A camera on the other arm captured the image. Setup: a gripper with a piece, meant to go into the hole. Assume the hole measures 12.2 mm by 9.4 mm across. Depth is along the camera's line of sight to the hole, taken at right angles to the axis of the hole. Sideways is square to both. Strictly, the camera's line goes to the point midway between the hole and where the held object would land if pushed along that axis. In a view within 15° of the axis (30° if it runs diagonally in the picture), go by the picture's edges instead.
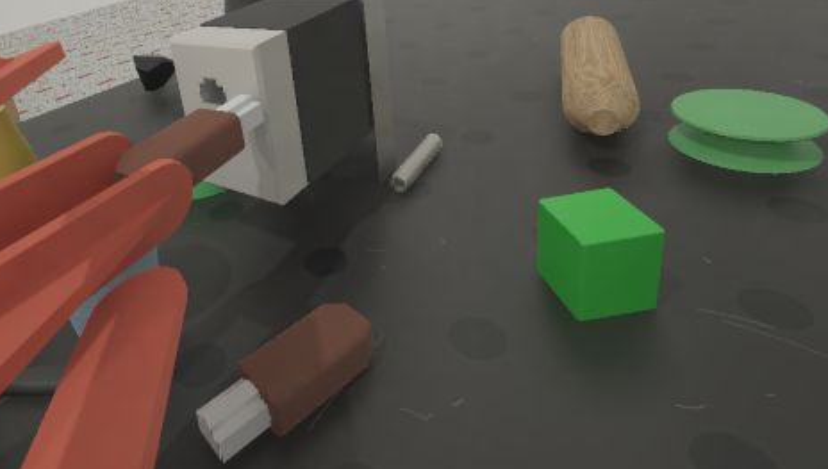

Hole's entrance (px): (212, 94)
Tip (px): (249, 109)
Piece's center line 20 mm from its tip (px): (210, 135)
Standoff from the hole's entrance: 2 mm
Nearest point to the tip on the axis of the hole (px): (209, 96)
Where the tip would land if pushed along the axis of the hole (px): (252, 107)
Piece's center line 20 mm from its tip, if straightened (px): (207, 134)
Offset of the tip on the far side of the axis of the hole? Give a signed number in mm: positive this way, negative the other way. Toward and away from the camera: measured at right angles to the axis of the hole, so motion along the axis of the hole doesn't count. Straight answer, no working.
-15
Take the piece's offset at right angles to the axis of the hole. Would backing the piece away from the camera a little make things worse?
No
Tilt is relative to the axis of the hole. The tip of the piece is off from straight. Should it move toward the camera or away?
toward
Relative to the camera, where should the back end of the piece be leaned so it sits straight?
Away from the camera
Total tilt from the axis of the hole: 4°
